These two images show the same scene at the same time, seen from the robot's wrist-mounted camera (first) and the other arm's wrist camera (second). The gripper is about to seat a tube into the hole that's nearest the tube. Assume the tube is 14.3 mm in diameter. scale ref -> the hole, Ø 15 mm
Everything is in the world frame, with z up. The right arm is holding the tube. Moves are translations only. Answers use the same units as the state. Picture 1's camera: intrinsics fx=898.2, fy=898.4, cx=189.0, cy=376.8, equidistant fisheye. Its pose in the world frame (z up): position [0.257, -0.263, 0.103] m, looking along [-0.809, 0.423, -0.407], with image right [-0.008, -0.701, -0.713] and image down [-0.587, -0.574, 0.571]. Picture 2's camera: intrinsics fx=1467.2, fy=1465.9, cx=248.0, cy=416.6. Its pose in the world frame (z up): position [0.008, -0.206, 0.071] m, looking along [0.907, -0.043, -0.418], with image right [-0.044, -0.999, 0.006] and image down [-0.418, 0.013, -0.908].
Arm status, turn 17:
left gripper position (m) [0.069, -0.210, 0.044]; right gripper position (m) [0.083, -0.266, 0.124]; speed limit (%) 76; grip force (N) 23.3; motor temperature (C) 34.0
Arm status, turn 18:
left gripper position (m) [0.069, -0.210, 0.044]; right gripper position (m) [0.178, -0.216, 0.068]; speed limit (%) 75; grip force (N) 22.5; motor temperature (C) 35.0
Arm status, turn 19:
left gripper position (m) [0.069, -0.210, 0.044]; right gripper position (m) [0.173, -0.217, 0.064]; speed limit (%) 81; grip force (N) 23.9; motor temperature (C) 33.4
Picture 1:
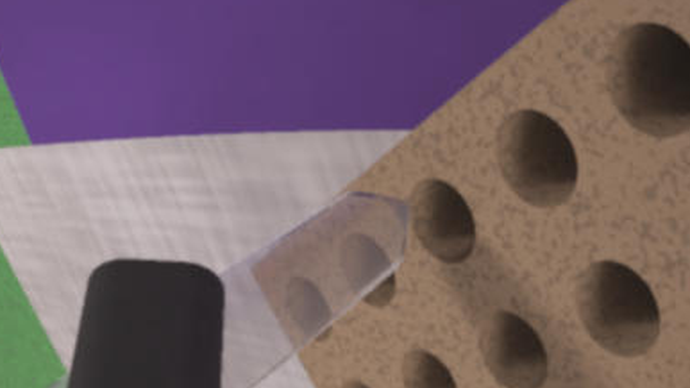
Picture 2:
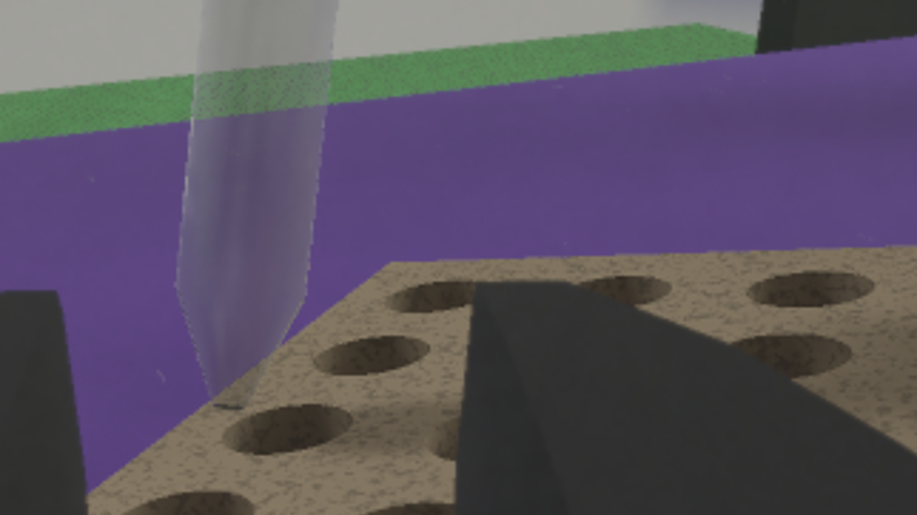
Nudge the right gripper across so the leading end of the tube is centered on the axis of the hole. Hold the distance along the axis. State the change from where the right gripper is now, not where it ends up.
[0.000, -0.006, 0.001]

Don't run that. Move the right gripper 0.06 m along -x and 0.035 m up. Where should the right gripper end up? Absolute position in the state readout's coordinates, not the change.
[0.113, -0.217, 0.099]
